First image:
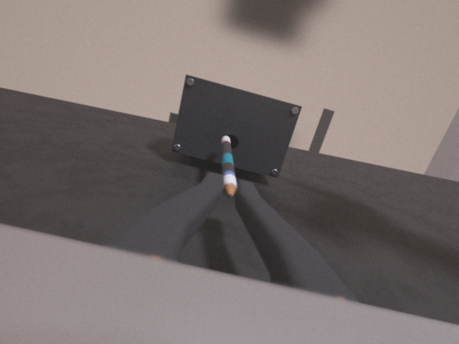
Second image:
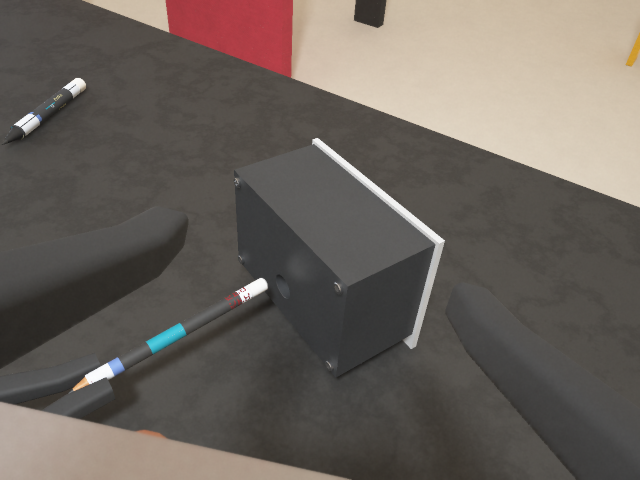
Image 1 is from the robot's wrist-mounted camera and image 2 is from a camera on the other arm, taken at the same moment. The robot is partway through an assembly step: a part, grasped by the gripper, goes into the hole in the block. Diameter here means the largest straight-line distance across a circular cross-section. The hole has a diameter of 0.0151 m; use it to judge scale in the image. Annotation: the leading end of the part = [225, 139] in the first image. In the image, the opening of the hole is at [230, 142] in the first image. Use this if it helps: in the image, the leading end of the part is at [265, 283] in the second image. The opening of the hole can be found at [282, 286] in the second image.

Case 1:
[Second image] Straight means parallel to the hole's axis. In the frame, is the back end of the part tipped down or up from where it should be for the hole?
down
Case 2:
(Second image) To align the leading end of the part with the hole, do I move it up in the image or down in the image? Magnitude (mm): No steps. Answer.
6.1 mm down
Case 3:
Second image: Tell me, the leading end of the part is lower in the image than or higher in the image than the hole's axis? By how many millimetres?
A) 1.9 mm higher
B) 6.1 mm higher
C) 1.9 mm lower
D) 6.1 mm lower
B
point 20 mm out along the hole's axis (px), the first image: [230, 146]
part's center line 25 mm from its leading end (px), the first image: [226, 147]
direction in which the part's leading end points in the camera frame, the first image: [-0.03, -0.38, 0.93]
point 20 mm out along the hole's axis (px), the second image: [253, 299]
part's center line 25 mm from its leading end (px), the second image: [228, 303]
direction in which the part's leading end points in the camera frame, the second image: [0.78, -0.43, 0.45]
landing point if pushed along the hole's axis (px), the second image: [277, 277]
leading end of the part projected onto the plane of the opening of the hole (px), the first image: [225, 138]
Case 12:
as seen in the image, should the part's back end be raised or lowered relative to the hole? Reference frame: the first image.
it should be raised.
